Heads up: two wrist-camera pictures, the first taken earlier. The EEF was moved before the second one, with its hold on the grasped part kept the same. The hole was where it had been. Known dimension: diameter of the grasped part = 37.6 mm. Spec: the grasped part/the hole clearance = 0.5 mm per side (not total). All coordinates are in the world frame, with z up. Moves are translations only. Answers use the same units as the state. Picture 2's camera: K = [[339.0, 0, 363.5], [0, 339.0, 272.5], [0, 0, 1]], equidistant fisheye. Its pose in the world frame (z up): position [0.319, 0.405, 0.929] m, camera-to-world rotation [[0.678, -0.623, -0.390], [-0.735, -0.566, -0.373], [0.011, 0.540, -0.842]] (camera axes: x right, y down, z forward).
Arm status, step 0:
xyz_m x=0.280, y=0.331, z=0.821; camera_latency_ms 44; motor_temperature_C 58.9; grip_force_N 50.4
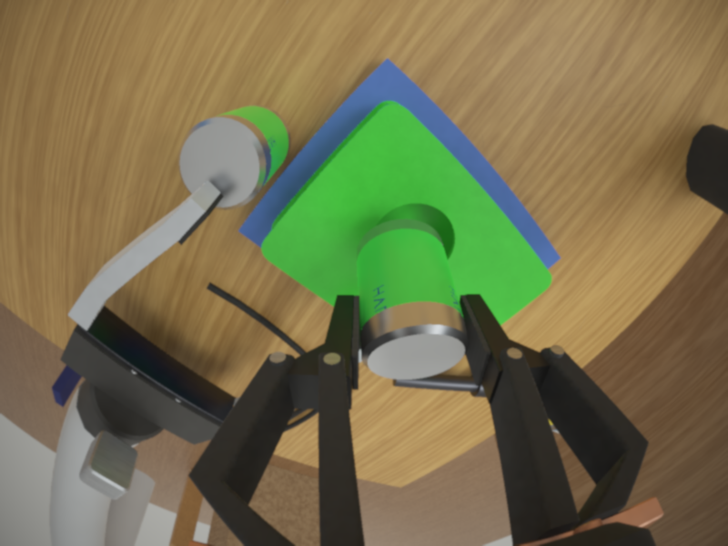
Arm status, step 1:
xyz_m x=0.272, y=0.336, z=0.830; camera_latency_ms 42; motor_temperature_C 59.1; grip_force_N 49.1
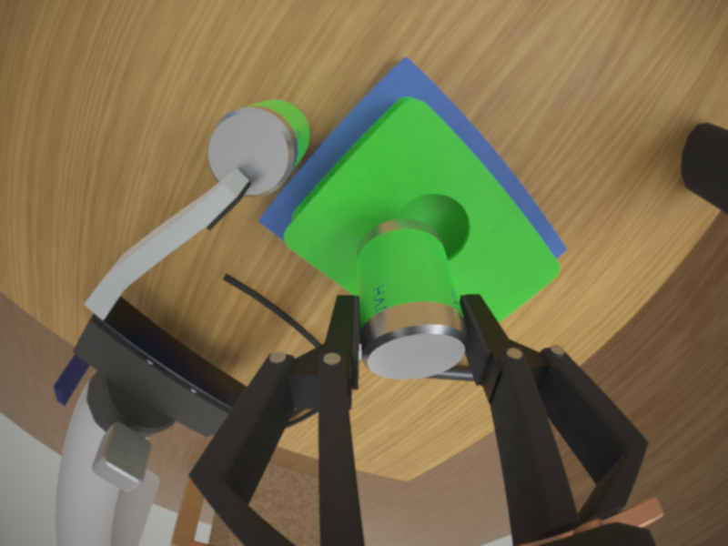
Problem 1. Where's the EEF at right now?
x=0.272, y=0.336, z=0.830

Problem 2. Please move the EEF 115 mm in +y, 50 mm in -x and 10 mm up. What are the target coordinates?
x=0.222, y=0.451, z=0.840

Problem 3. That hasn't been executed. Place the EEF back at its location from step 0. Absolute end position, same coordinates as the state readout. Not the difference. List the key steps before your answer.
Now at x=0.272, y=0.336, z=0.830
Move by x=0.008, y=-0.005, z=-0.009
x: 0.272 + 0.008 = 0.280
y: 0.336 - 0.005 = 0.331
z: 0.830 - 0.009 = 0.821
Answer: x=0.280, y=0.331, z=0.821
